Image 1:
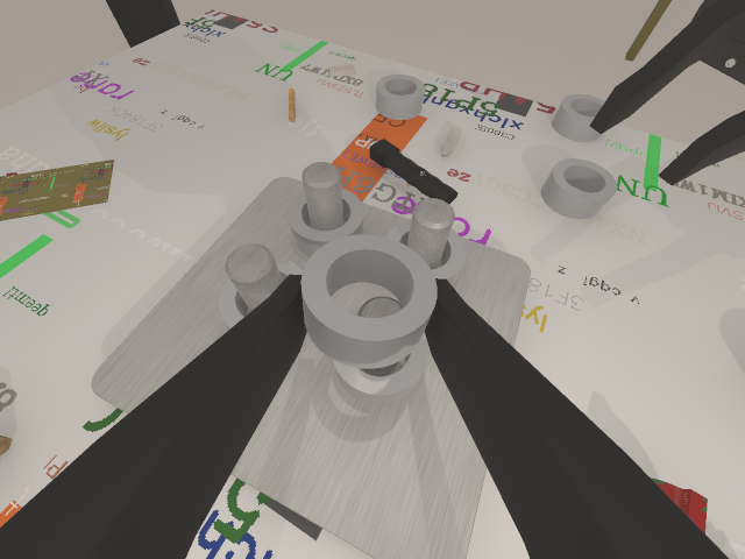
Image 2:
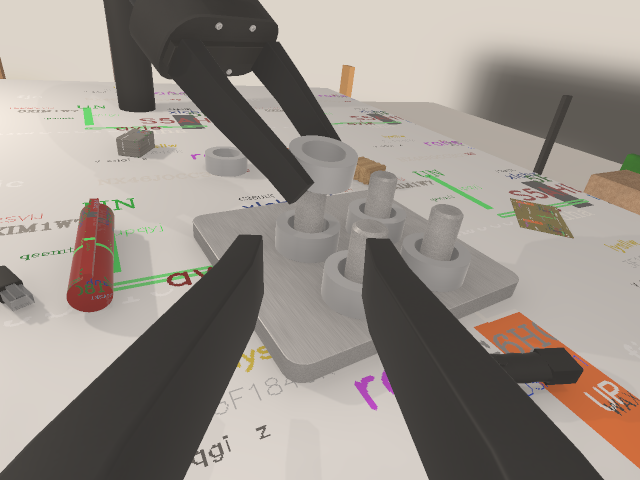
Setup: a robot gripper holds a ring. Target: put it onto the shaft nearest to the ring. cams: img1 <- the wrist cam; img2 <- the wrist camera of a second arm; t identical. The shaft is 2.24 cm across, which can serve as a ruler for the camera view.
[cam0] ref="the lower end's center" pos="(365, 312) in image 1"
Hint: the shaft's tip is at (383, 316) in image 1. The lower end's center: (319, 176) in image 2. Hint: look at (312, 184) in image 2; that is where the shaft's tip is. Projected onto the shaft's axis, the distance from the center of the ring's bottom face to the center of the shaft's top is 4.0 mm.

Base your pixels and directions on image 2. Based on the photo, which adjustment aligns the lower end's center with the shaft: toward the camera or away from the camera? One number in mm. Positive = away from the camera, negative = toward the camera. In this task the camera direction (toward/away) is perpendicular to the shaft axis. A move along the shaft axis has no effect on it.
-6.6

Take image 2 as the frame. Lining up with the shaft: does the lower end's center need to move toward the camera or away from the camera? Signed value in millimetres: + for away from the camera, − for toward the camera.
-6.6

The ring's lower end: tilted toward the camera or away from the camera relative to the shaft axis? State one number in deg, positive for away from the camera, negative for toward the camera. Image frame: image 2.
8

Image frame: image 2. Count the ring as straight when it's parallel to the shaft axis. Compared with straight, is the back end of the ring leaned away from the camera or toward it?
Toward the camera

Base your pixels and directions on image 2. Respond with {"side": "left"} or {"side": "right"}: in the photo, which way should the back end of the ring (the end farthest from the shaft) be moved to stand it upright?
{"side": "left"}

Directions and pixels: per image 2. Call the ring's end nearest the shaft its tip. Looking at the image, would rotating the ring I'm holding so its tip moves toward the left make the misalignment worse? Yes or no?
Yes
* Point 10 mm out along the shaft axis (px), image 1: (384, 305)
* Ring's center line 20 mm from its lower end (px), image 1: (370, 282)
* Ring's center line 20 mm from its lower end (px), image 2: (323, 151)
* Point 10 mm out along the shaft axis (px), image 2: (314, 171)
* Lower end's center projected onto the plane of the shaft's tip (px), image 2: (318, 181)
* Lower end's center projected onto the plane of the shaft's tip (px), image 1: (365, 316)

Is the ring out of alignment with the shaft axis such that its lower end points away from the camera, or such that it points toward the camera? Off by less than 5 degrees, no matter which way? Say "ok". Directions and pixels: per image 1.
Toward

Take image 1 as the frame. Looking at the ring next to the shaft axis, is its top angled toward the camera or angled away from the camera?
Away

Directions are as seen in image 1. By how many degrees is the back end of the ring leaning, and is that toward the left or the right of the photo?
4°, toward the right.
